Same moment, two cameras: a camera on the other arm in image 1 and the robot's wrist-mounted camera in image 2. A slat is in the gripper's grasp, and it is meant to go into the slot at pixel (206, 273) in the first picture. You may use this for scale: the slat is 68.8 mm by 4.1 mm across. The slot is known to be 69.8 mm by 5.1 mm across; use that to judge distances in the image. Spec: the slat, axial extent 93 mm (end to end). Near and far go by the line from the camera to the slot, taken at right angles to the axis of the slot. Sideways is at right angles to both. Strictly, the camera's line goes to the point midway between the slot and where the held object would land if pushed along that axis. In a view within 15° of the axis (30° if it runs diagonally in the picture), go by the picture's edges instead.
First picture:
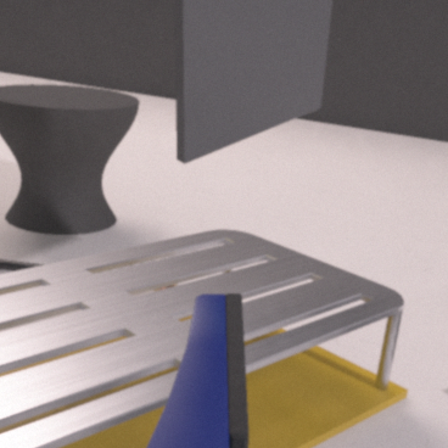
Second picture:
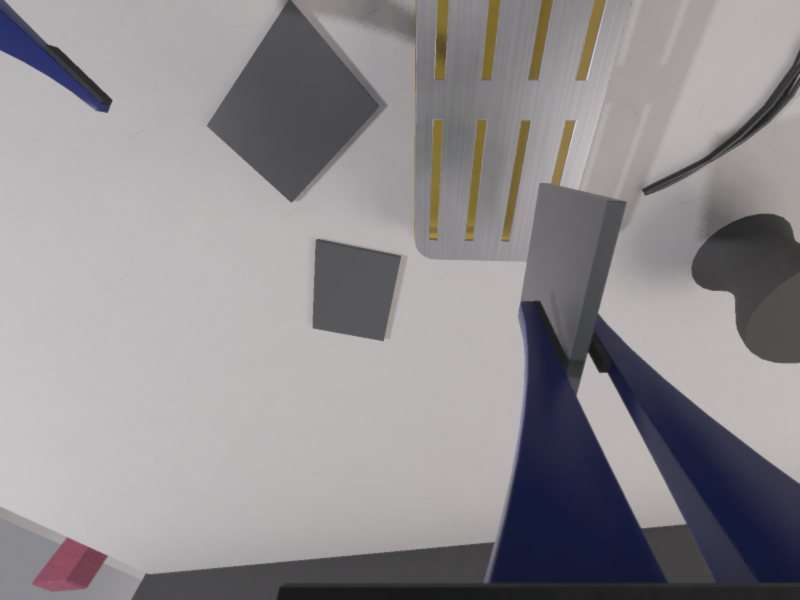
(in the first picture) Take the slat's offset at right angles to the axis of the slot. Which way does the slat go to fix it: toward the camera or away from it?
Toward the camera, 15.0 mm.

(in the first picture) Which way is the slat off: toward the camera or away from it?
Away from the camera, 15.0 mm.

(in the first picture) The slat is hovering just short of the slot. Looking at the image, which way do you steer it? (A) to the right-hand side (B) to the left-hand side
B

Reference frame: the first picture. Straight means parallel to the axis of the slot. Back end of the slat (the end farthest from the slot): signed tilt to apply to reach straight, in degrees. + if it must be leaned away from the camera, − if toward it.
15.5°

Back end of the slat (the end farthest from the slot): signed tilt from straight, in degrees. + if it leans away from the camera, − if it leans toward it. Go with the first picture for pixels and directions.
-15.5°

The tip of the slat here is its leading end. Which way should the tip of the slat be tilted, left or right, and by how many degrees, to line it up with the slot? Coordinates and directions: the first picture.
Left, 2.9 degrees
